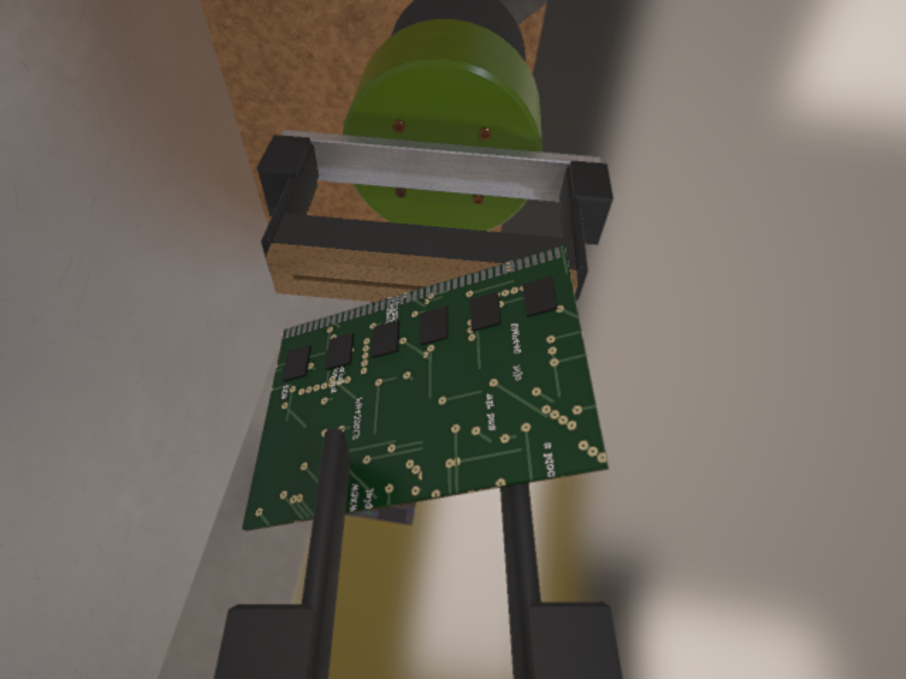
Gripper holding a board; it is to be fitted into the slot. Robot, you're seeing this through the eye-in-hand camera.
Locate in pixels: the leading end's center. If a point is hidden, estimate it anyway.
[413, 292]

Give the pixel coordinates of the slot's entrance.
[421, 289]

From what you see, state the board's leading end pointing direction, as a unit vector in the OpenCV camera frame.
[-0.02, -0.80, 0.60]

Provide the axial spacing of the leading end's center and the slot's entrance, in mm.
21.6

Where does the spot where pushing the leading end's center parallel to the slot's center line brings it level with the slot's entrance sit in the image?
[422, 240]

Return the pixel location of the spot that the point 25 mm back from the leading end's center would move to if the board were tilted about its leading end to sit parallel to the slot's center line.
[401, 363]

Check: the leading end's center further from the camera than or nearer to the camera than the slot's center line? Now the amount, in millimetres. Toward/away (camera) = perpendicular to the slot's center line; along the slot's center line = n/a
21.0 mm nearer

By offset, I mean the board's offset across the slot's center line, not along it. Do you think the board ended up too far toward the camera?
Yes

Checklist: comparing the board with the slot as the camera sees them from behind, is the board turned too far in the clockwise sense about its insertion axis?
No

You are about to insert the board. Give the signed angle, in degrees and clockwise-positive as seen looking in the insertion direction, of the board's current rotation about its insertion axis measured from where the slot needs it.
-26°

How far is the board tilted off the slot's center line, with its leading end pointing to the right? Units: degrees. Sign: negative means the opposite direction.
-6

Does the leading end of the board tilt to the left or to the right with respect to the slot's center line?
left

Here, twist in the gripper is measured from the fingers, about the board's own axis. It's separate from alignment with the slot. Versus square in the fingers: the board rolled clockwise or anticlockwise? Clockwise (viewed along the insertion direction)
anticlockwise

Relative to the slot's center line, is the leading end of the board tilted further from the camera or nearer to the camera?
nearer

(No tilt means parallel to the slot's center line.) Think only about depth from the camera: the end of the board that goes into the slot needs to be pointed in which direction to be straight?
Away from the camera
